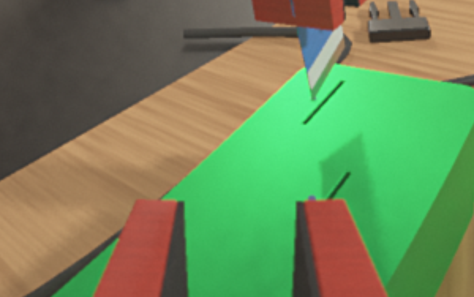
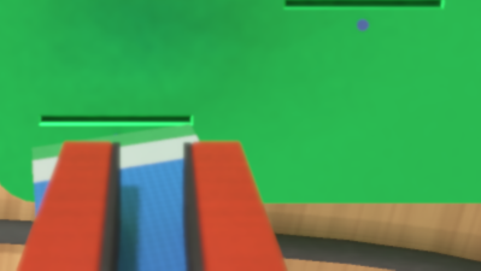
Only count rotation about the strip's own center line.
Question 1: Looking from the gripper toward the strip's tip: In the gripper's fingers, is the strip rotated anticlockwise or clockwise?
anticlockwise
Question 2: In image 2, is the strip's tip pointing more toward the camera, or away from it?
away
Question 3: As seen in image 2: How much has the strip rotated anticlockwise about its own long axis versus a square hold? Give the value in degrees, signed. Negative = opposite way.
3.9
